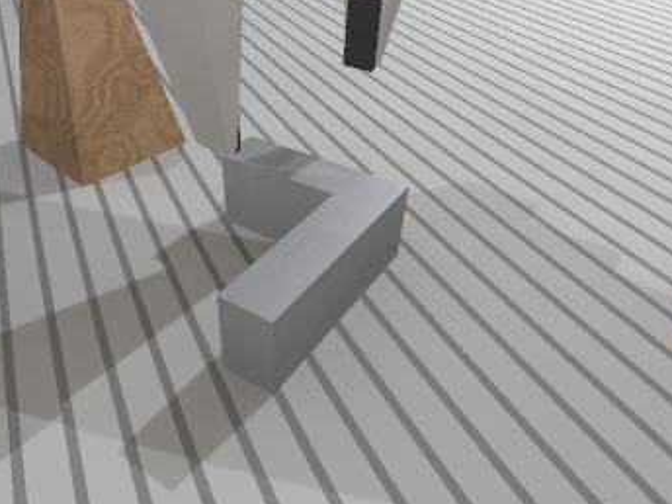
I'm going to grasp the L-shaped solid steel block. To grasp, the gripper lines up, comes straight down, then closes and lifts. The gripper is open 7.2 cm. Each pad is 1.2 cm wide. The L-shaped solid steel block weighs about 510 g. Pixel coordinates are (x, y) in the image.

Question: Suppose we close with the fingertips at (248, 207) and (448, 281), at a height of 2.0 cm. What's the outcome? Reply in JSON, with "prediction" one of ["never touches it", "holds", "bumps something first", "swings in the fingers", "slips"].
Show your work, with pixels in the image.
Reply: Way in: clear.
The fingers overlap it by 0.9 cm from their tips.
Width at the pads: 1.7 cm
Once gripped, the pads press on it head-on.
Weight: about 510 g
Center of mass: (307, 240), 1.3 cm horizontally from the middle of where it's gripped
The pads can hold that.
Answer: {"prediction": "holds"}
